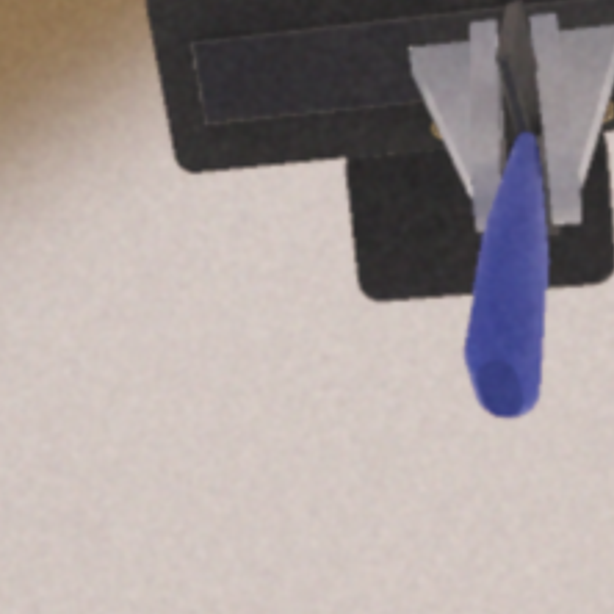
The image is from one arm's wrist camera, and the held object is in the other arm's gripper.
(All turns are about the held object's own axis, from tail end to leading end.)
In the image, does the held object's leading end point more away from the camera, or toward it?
toward
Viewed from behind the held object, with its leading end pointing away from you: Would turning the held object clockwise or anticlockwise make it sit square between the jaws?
anticlockwise
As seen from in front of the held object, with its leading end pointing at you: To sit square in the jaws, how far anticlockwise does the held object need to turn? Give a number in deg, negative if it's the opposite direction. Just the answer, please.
-10
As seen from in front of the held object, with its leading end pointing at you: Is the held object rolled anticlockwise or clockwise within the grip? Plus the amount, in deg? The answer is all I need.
10° anticlockwise
